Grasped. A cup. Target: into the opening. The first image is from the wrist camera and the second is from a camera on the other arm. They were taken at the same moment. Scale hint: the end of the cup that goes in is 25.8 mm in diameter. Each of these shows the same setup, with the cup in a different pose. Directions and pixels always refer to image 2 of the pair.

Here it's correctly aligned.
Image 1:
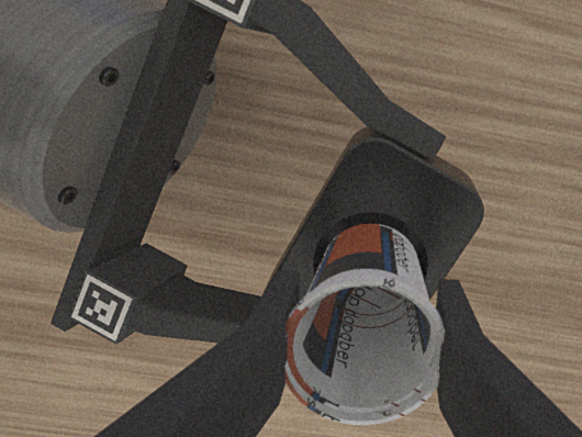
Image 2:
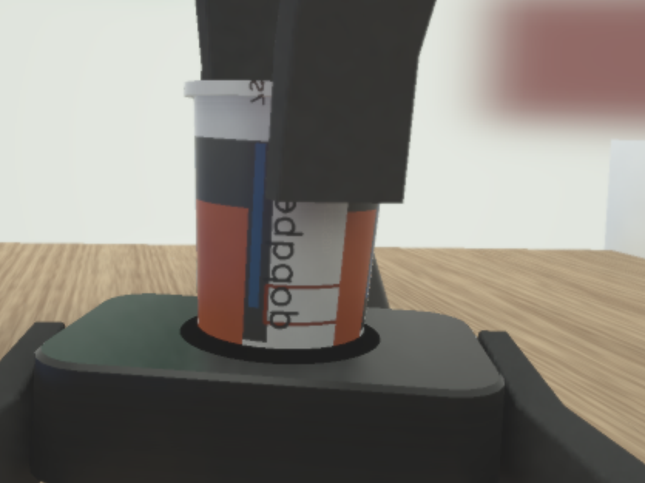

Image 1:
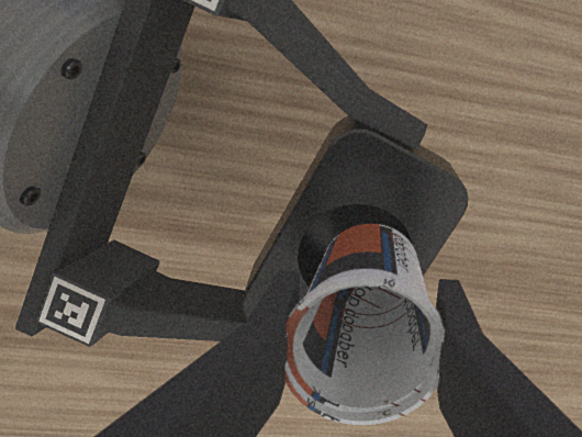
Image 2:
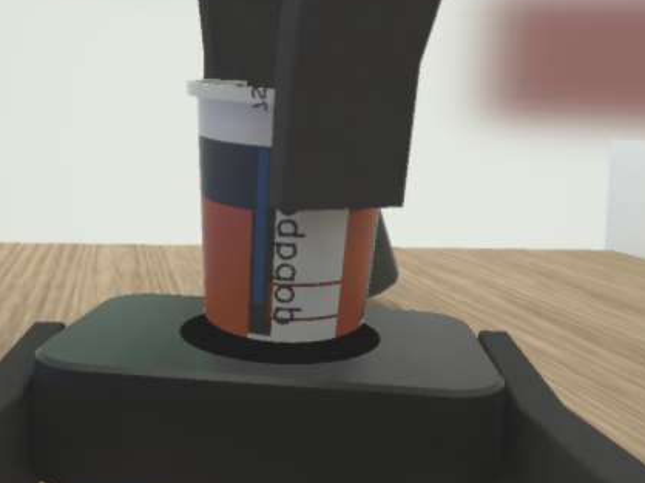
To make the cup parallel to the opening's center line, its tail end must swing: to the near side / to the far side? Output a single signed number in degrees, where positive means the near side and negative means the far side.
-6

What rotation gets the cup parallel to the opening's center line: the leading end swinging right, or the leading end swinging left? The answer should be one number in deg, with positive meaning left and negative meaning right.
0

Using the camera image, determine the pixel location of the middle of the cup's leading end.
[285, 310]
